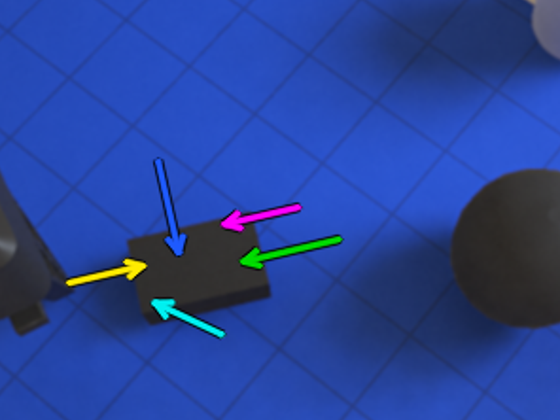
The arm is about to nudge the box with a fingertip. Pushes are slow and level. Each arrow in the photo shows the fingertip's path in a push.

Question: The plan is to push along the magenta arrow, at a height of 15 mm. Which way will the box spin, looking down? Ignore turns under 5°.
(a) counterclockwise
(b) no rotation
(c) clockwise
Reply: a
